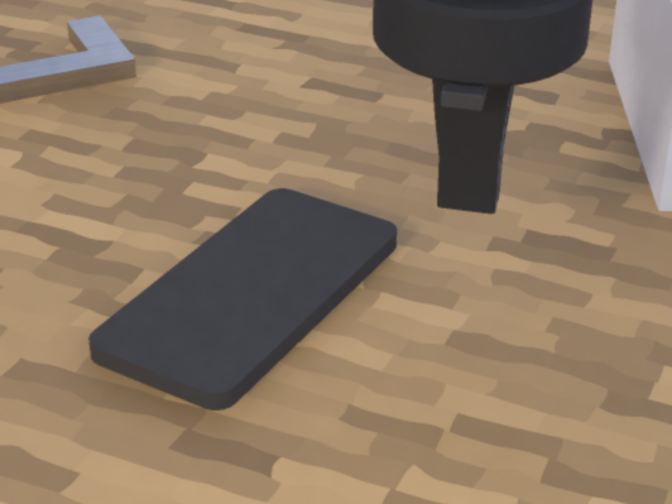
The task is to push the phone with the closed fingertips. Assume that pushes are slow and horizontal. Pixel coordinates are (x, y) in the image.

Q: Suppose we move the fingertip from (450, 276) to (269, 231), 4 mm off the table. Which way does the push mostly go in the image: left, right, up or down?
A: left

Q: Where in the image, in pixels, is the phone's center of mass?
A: (252, 288)

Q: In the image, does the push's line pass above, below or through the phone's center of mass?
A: Above it

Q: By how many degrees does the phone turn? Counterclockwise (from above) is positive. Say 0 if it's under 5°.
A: 39
